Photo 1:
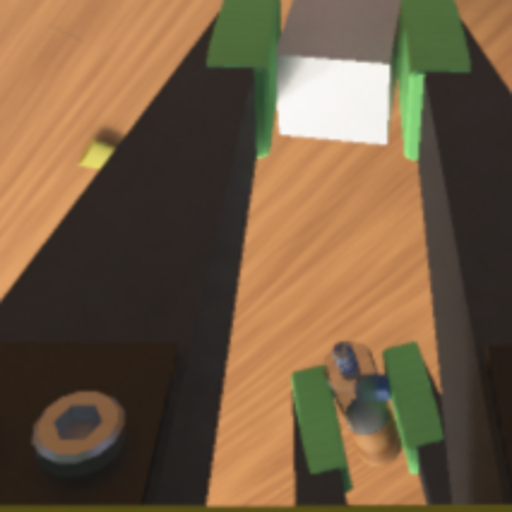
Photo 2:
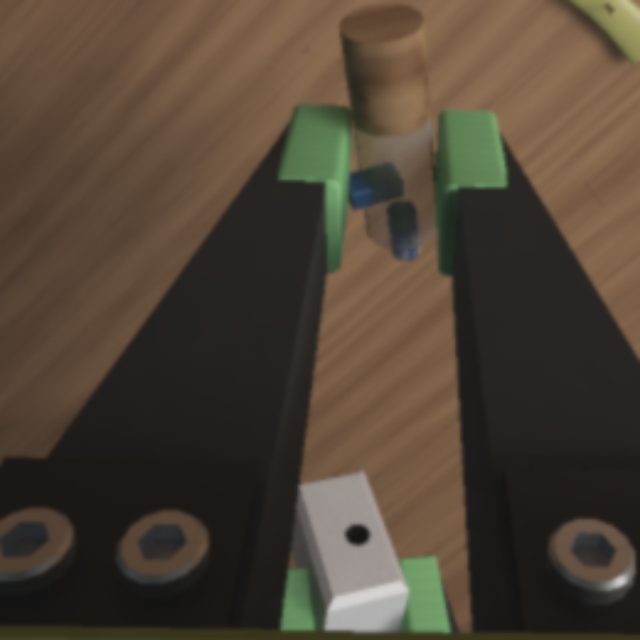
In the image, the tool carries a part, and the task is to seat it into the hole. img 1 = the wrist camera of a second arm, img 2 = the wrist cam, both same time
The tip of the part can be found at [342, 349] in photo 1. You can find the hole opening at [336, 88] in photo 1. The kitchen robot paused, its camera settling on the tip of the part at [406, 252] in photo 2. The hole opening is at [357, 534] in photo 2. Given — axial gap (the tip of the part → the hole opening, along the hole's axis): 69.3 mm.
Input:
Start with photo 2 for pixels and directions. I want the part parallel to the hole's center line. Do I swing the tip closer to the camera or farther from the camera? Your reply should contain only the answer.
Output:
closer
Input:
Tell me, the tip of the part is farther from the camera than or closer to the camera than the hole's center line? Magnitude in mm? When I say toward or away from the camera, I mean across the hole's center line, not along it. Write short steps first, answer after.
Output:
Photo 2: tip at [406, 252], hole at [357, 534]
Photo 1: tip at [342, 349], hole at [336, 88]
Let g be the gap along the axis, d the offset away from photo 2's camera, and s the offset to the right in photo 2
s ≈ 0.1 mm
In photo 2 it looks 40.0 mm out along the axis: 0.59 g + 0.8 d = 40.0
In photo 1 it looks 53.7 mm out along the axis: 0.76 g - 0.62 d + 0.18 s = 53.7
Solving: g = 69.6 mm, d = -1.3 mm
=> closer, 1.3 mm
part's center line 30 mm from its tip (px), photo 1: [373, 426]
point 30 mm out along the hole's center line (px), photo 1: [338, 216]
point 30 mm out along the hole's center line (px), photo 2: [376, 426]
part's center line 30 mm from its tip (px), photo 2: [387, 77]
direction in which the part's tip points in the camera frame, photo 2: [0.06, 0.79, 0.61]
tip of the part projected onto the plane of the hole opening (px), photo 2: [356, 541]
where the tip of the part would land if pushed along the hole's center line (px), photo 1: [338, 93]
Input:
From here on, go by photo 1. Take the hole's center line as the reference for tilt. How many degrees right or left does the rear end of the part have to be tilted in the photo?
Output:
13° left.
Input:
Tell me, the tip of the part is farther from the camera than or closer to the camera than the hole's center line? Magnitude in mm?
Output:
closer, 1.4 mm
